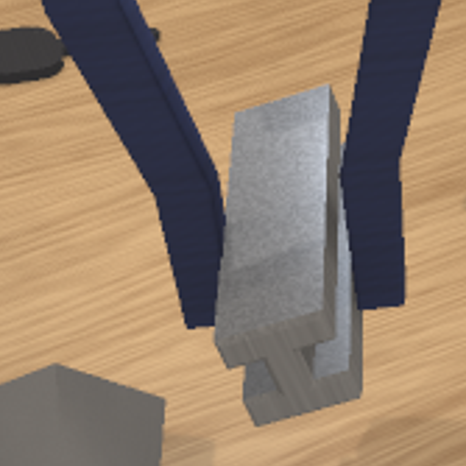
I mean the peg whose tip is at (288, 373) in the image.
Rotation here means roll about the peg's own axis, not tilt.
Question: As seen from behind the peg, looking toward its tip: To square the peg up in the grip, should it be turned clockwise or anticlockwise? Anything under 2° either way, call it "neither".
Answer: anticlockwise
